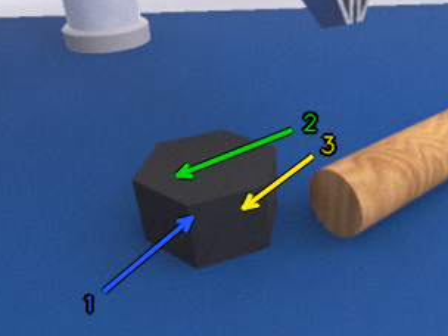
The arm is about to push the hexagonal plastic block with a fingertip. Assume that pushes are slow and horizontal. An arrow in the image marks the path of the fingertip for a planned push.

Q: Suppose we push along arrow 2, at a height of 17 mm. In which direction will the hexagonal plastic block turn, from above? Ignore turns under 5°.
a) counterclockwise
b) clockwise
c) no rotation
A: a
